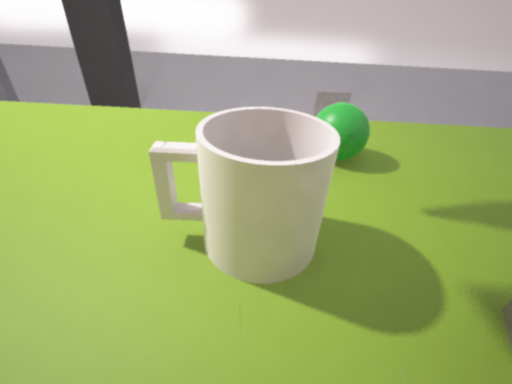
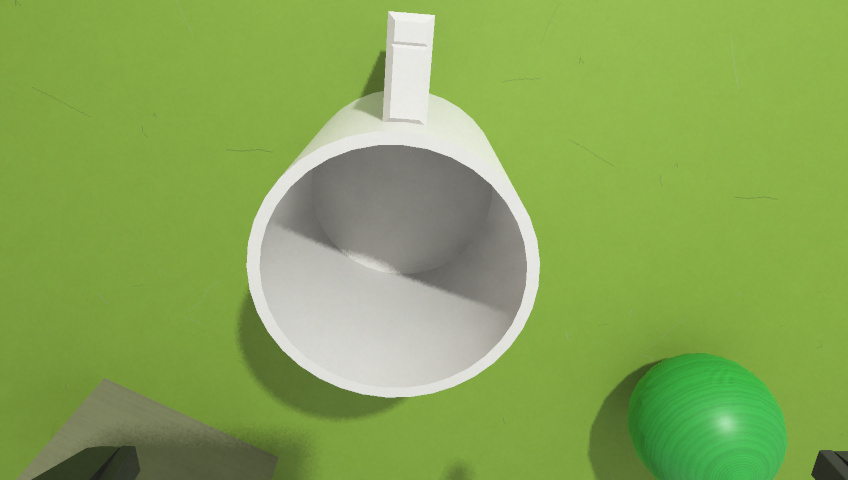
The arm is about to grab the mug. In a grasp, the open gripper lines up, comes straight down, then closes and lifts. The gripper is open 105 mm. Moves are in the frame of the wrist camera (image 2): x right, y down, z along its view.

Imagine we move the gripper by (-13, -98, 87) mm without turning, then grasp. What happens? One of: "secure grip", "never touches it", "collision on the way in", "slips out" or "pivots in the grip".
secure grip
